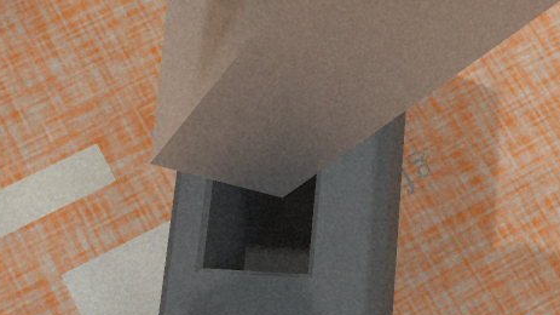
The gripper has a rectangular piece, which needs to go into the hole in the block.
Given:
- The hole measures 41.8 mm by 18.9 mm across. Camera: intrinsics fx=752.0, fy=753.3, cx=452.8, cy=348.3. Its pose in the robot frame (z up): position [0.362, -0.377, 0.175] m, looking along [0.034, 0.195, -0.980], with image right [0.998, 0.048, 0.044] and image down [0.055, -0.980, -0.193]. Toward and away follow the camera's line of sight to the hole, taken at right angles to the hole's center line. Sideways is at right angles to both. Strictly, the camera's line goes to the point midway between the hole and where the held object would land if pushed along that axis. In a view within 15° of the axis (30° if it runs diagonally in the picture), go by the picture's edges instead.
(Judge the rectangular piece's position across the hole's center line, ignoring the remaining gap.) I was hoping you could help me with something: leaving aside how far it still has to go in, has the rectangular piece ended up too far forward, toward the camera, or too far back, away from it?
forward

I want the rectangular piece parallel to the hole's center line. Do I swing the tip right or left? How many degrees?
right, 29 degrees

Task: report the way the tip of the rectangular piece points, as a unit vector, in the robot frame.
[-0.55, 0.01, -0.83]

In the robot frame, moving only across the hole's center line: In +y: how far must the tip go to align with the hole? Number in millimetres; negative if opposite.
0

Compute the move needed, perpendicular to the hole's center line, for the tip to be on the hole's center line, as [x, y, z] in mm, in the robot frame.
[-3.3, 0.3, 0.0]

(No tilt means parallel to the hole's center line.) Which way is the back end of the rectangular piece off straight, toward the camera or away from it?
Toward the camera, by 17°.

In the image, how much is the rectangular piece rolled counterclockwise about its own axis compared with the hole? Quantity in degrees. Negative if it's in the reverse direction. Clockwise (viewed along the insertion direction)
+1

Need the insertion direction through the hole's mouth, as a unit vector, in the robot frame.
[0.00, 0.00, -1.00]

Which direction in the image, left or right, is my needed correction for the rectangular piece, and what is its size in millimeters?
Left, 3 mm

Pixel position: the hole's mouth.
(265, 160)

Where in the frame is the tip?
(232, 39)

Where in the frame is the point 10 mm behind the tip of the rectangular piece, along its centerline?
(260, 3)

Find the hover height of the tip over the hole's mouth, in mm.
38 mm

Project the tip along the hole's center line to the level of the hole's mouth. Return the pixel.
(283, 163)
